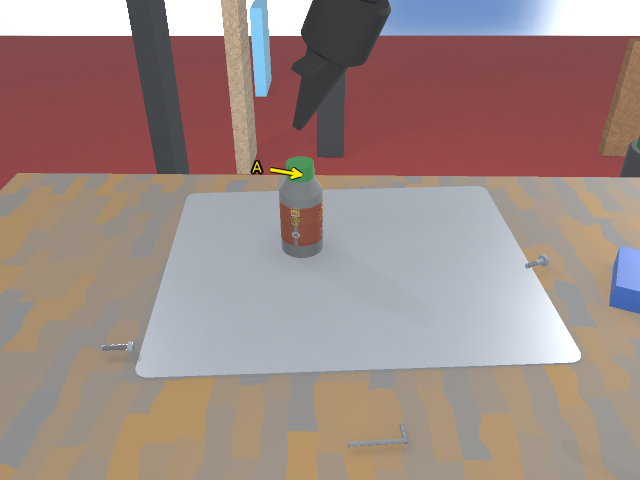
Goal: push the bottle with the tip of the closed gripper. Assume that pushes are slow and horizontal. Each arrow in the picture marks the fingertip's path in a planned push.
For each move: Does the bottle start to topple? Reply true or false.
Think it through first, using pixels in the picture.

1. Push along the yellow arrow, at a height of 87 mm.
Center of mass: (301, 211)
Path: (271, 169) to (300, 174)
The push is 87 mm up, and the edge of the base is 22 mm past the center of mass.
Tipping takes table friction over about 0.3, and most tables have more.
Answer: true
